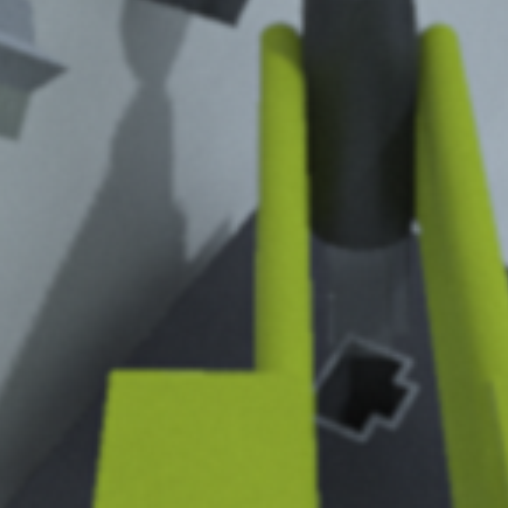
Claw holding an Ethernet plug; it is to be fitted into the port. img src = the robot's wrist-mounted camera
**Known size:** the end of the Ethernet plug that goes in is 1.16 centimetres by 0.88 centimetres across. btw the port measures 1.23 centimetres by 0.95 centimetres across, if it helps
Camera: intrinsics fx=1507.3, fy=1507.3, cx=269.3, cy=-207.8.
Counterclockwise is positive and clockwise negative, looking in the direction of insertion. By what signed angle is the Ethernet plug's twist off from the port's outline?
+29°
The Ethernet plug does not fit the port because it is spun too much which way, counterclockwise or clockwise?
counterclockwise
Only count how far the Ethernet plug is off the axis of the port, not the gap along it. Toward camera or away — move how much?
1.3 mm toward the camera.
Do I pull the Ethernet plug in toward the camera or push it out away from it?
Pull it in toward the camera, 1.3 mm.
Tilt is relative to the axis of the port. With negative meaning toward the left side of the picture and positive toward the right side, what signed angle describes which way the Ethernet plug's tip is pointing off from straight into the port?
+2°
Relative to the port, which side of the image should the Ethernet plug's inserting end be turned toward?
Left
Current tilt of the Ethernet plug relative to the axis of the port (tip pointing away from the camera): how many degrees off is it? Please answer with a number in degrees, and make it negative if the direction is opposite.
-5
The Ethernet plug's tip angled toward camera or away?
toward
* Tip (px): [359, 322]
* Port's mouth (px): [355, 386]
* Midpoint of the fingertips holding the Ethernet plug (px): [356, 97]
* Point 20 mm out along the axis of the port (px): [361, 251]
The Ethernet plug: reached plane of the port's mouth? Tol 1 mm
No
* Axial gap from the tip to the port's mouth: 8.5 mm
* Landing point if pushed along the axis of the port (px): [357, 377]
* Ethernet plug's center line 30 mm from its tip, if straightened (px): [369, 106]
